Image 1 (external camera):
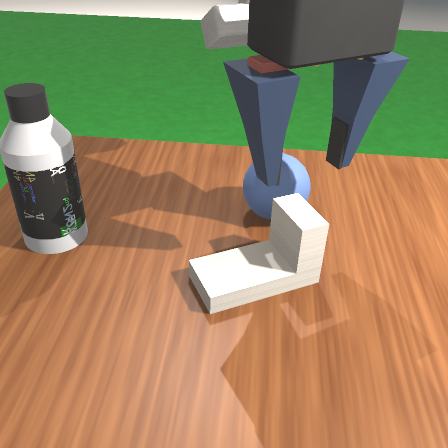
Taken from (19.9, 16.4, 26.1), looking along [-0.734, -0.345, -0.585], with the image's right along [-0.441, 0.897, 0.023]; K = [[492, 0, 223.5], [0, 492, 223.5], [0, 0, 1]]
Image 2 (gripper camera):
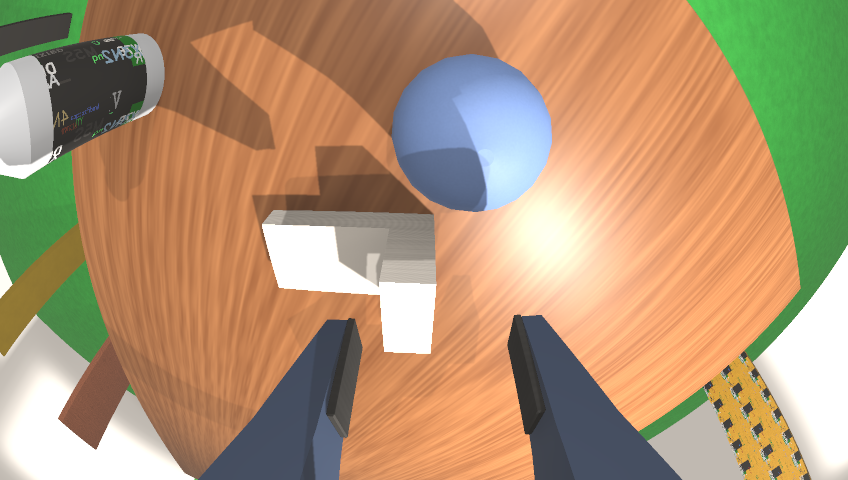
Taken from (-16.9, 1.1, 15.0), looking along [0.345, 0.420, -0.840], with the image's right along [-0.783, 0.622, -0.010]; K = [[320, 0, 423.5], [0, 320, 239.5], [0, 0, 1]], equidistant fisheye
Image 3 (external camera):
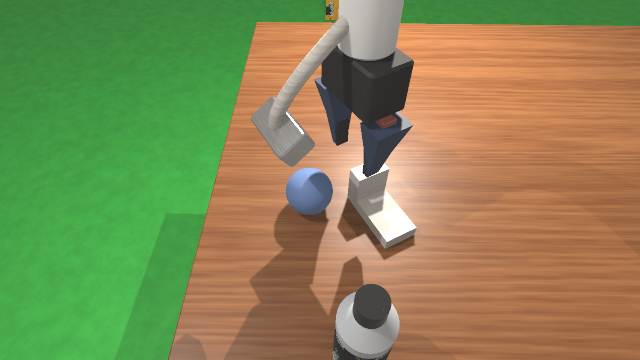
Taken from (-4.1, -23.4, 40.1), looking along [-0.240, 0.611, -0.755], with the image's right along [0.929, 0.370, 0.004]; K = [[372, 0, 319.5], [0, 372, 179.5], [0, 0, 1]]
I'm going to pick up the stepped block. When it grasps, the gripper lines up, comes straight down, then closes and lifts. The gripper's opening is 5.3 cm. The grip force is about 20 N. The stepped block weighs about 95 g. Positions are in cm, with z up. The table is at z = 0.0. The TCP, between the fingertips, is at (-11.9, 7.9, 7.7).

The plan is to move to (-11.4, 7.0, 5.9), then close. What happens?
The fingers miss it, and close on air.

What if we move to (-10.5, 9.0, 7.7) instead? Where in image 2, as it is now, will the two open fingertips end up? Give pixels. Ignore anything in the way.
(355, 359) and (492, 357)

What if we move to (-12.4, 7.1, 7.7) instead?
(354, 313) and (513, 310)

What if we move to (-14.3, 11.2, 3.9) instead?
(461, 286) and (567, 281)

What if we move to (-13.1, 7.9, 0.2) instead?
(400, 212) and (500, 210)

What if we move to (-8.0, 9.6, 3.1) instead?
(346, 310) and (445, 310)

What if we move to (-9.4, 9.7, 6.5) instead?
(355, 353) and (475, 352)

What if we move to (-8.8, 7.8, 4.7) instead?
(323, 305) and (436, 305)

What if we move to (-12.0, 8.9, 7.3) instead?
(381, 335) and (522, 331)
